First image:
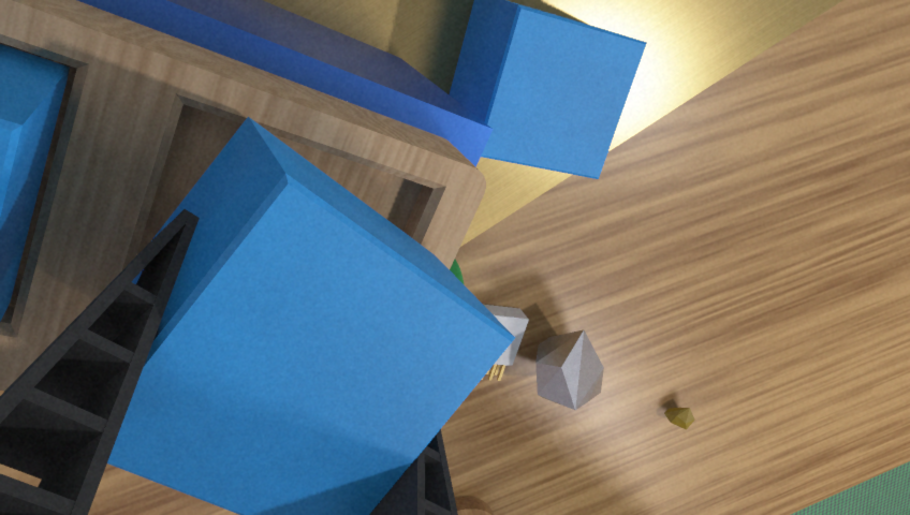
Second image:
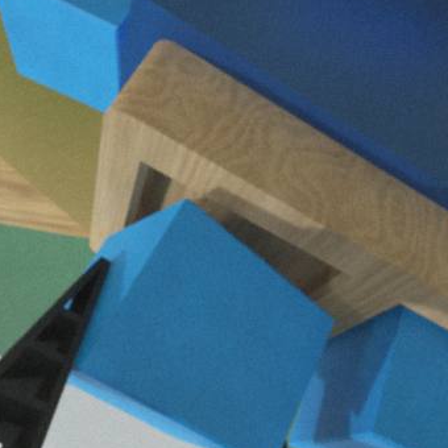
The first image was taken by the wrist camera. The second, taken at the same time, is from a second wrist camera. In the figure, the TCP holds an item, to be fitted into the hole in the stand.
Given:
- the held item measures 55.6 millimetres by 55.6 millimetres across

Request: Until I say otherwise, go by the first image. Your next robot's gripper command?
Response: Swing the item's back end 5° left and 3° farther from the camera, pivoting on its leading end. Turn it 19° counterclockwise, as seen from its back end. Shift the item 1.3 mm right and 2.3 mm closer to the camera. Then push it straight in.
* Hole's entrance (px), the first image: (276, 267)
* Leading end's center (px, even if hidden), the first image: (274, 284)
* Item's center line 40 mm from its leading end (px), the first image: (309, 372)
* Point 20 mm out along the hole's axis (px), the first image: (284, 308)
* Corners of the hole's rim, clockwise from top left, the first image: (183, 106), (436, 191), (348, 391), (108, 346)
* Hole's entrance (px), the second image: (219, 265)
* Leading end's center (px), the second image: (216, 273)
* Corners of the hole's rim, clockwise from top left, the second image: (146, 168), (342, 276), (267, 329), (122, 257)
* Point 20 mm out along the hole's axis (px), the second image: (193, 319)
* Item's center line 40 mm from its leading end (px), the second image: (151, 392)
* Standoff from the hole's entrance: 4.3 mm
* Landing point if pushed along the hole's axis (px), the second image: (221, 262)
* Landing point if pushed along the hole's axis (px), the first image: (272, 276)
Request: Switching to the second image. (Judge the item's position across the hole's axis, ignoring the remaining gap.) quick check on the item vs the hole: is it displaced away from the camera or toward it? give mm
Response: toward the camera, 2.6 mm
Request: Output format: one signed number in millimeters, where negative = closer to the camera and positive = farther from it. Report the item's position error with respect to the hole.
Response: -2.6
